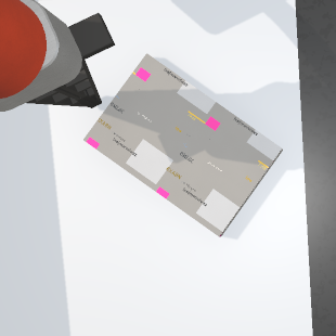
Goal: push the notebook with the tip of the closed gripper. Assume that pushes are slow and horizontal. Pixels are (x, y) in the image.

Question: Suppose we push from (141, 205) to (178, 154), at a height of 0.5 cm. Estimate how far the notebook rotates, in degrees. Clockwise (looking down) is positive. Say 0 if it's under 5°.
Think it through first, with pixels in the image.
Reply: In the image, it goes mostly up.
The center of mass is at (184, 145).
The push's line passes through the center of mass.
Pushing up, through the center of mass, slides it with almost no turn.
Answer: 0
